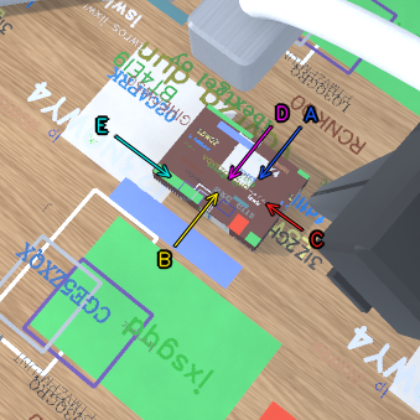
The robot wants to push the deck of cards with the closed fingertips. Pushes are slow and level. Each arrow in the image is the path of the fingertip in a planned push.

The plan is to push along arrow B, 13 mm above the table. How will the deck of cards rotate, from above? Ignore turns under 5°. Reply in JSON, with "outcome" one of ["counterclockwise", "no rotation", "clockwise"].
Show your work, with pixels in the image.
The push goes from (175, 245) to (216, 193).
In the image, it goes mostly up.
The center of mass is at (230, 177).
The push's line passes through the center of mass.
Pushing up, through the center of mass, slides it with almost no turn.
Answer: {"outcome": "no rotation"}
